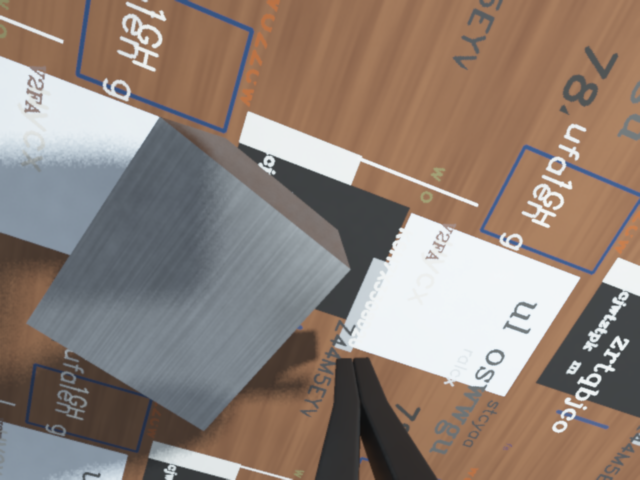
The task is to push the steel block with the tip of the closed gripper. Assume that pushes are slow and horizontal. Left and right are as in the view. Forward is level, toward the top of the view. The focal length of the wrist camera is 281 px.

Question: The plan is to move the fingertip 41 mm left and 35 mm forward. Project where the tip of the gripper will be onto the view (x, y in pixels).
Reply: [233, 288]

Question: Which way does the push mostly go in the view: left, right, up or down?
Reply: left

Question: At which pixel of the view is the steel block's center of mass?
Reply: [216, 266]

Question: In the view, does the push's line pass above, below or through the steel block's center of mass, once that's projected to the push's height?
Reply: Through it

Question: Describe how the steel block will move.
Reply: It slides along with almost no turn.

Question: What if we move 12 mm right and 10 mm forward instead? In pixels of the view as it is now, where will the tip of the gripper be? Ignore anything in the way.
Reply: [387, 351]
